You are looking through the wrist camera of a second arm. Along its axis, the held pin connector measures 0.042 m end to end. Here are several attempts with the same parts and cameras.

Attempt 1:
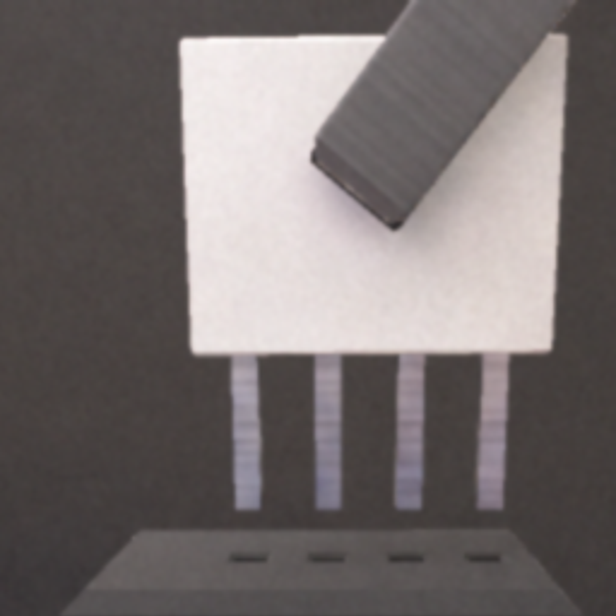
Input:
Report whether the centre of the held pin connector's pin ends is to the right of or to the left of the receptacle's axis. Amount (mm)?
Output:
0 mm

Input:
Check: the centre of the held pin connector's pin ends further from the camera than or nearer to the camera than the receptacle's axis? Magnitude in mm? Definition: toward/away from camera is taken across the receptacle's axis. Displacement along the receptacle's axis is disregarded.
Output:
0 mm

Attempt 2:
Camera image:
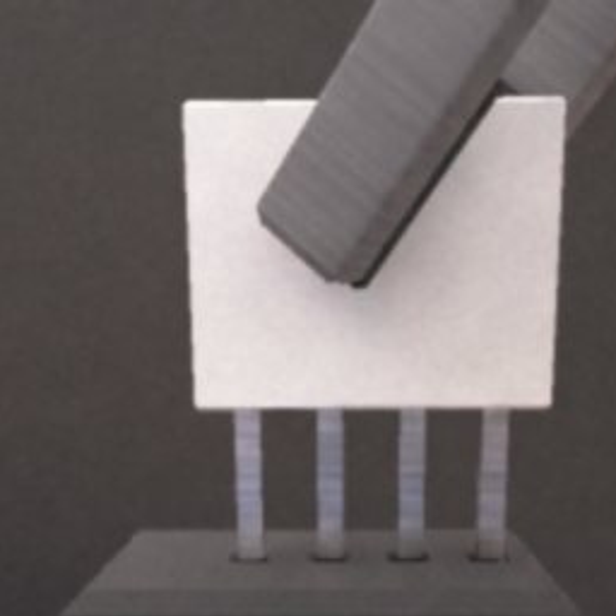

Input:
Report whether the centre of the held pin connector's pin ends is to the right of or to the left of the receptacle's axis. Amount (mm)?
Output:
0 mm

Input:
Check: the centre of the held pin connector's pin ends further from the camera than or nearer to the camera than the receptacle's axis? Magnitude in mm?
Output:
0 mm

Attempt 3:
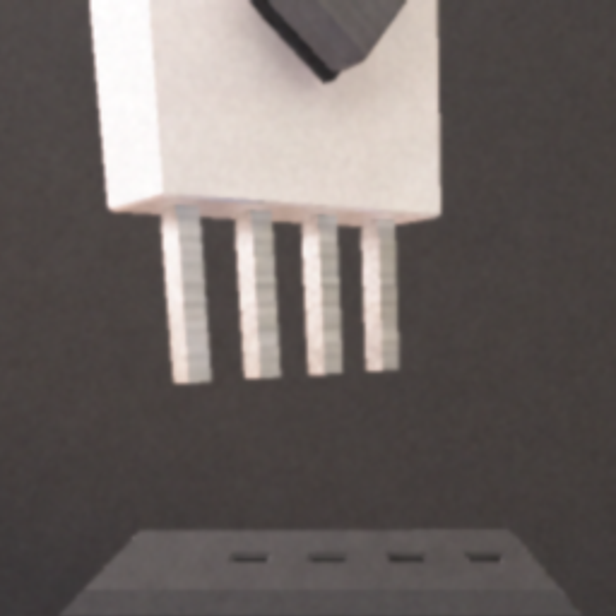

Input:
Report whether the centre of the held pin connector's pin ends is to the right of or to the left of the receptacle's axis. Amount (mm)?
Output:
Left, 7 mm

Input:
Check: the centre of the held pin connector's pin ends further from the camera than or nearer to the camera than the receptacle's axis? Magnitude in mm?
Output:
Further, 2 mm

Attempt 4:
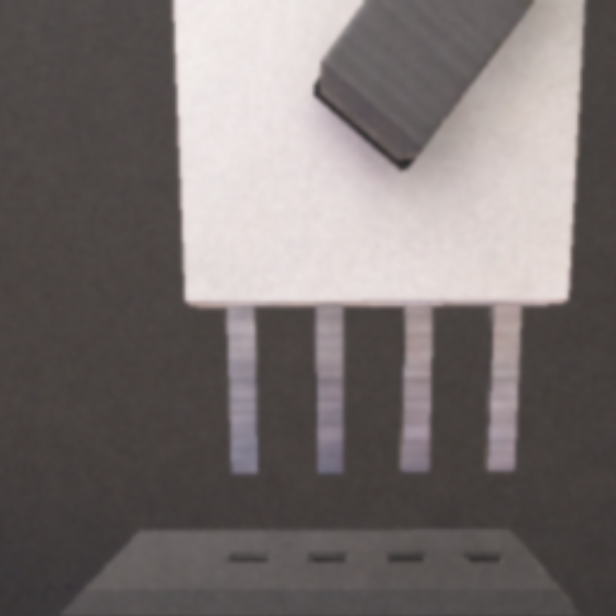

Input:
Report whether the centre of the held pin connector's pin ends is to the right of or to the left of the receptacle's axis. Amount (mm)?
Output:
0 mm

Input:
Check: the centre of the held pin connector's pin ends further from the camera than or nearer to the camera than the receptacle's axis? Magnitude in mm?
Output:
Nearer, 5 mm

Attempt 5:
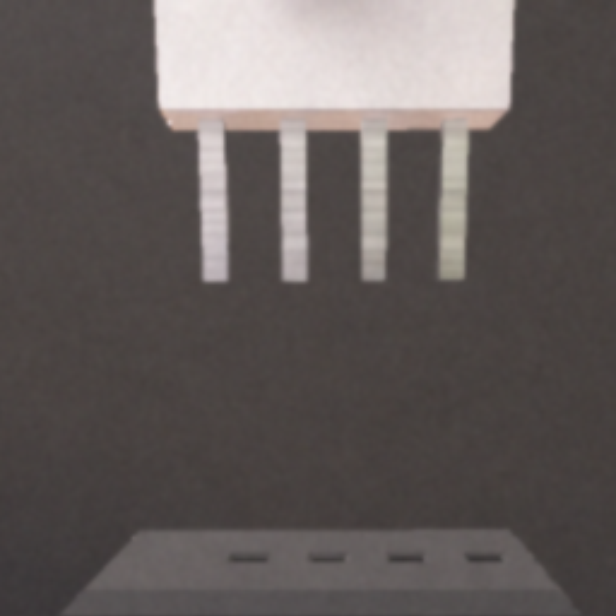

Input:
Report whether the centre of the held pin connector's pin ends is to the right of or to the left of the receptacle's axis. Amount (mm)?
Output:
Left, 4 mm

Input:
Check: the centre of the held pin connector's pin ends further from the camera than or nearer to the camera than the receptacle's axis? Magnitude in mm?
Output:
Further, 8 mm
